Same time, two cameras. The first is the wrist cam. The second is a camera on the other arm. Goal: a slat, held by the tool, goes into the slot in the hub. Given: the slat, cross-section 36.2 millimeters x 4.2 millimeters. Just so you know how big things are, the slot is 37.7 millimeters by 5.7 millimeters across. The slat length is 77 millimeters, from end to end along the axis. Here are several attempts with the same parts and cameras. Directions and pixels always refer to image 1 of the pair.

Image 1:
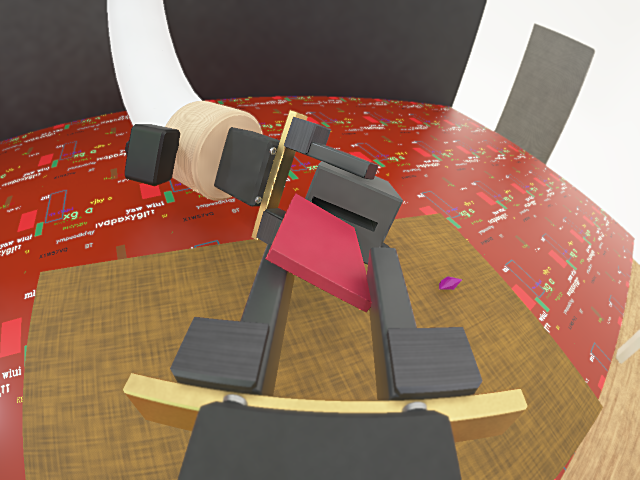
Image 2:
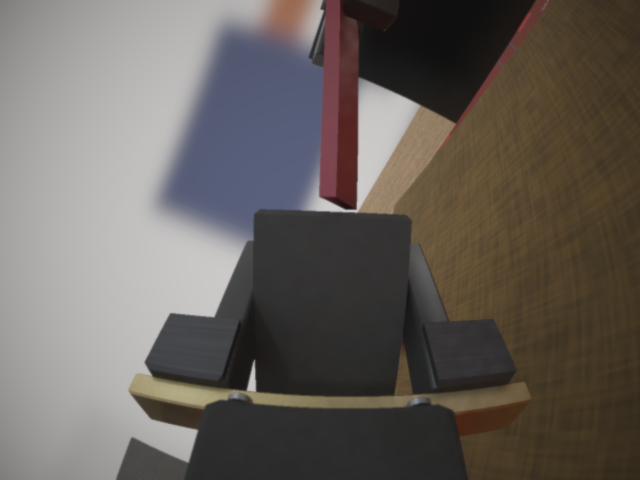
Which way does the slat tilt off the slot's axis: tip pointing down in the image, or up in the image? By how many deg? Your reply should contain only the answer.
1 deg up
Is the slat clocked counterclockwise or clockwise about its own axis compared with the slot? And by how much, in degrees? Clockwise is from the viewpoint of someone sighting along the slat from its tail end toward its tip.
9 deg clockwise
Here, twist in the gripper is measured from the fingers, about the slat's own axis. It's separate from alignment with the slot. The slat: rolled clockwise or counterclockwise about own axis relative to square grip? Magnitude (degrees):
30 deg clockwise
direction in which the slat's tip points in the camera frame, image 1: [0.02, -0.35, 0.94]

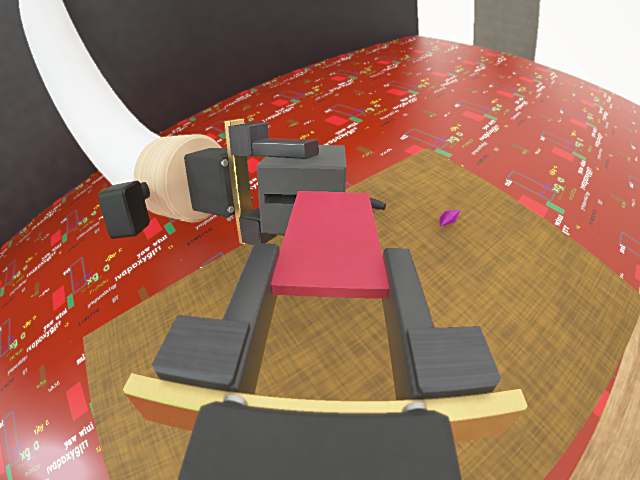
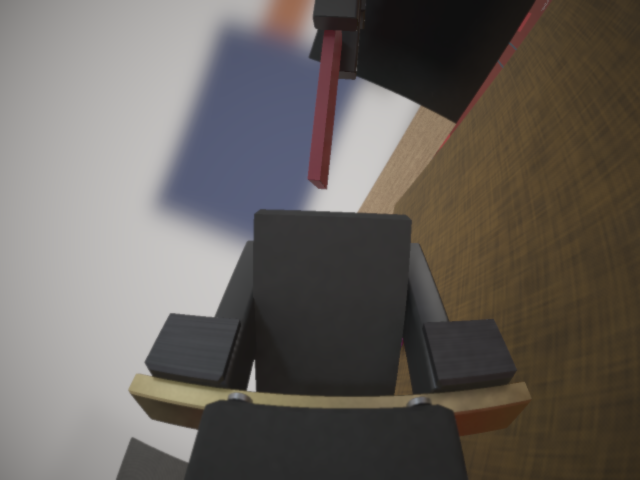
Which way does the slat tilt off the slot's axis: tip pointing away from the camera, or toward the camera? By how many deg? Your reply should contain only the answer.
3 deg toward
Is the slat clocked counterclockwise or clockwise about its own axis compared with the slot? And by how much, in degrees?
0 deg
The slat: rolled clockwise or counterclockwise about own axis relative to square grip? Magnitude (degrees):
0 deg
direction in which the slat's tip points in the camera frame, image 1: [0.05, -0.51, 0.86]

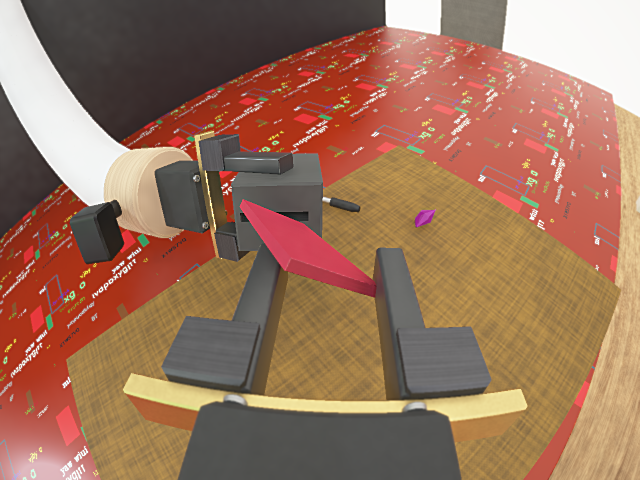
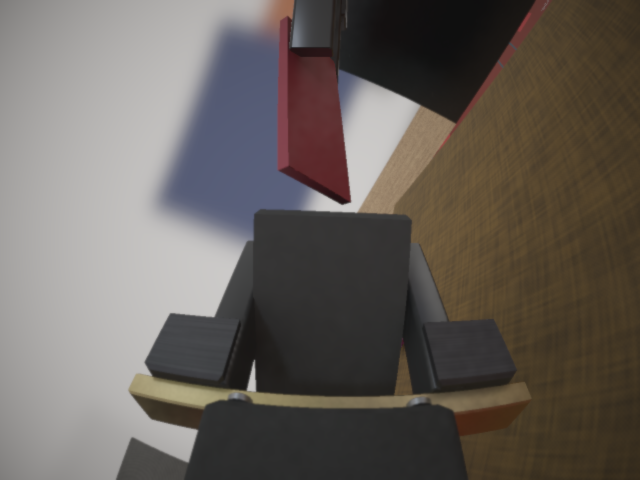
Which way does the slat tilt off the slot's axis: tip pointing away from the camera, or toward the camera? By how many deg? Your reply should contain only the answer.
13 deg away
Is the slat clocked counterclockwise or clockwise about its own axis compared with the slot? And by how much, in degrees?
29 deg clockwise
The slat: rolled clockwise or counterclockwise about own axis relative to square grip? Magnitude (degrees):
27 deg clockwise
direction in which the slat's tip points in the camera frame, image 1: [-0.40, -0.33, 0.86]

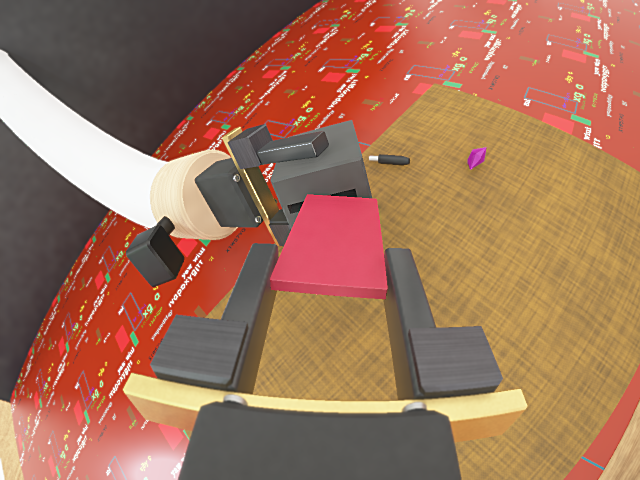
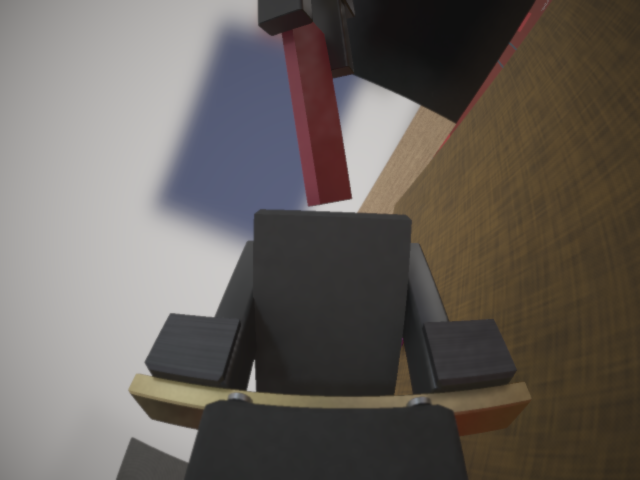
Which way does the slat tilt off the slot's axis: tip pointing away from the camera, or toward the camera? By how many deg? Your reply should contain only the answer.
10 deg away
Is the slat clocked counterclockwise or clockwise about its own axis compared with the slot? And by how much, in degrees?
17 deg clockwise
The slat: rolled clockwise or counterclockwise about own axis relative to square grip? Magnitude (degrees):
0 deg
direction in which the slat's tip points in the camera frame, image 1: [0.12, -0.47, 0.87]

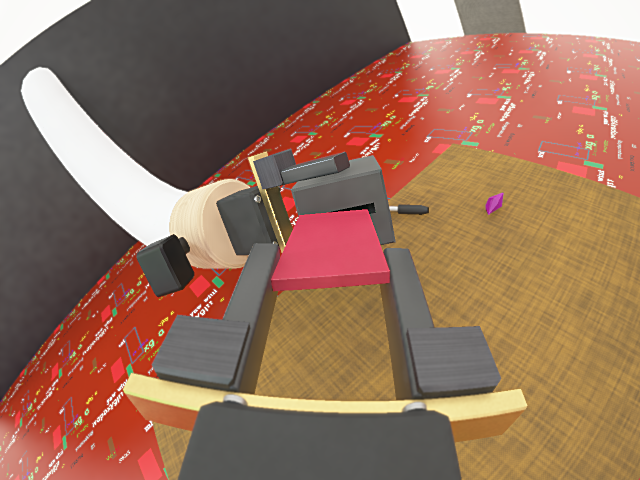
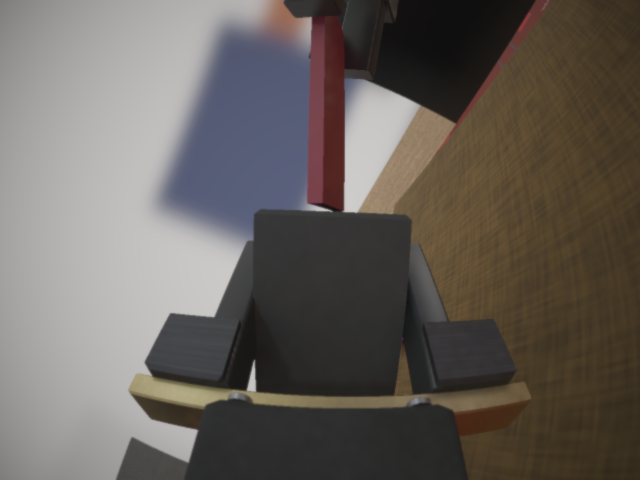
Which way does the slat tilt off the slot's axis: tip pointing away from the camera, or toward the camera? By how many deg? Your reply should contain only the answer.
3 deg away
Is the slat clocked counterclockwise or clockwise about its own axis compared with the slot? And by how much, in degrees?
8 deg clockwise
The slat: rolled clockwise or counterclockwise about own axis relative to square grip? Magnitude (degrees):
7 deg counterclockwise
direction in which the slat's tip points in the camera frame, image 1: [0.06, -0.33, 0.94]

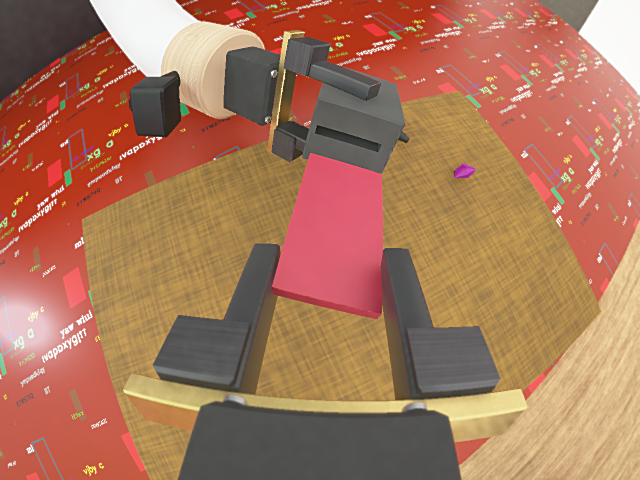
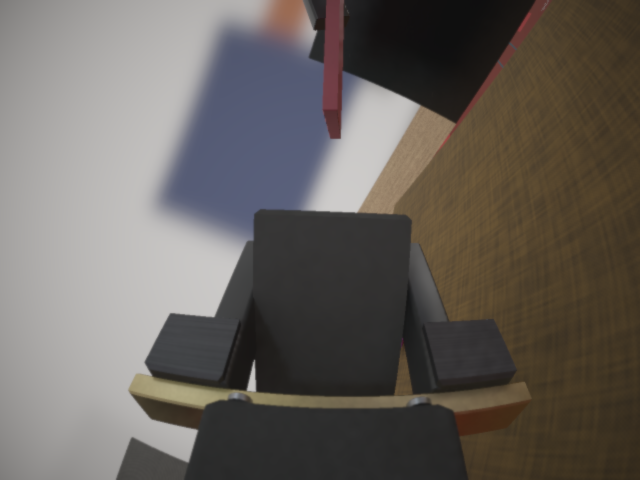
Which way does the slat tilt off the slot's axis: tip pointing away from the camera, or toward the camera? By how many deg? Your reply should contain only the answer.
0 deg
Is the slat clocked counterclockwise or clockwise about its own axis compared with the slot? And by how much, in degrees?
0 deg
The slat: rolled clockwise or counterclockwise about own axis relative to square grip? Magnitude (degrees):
14 deg clockwise
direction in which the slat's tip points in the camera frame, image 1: [0.13, -0.73, 0.67]
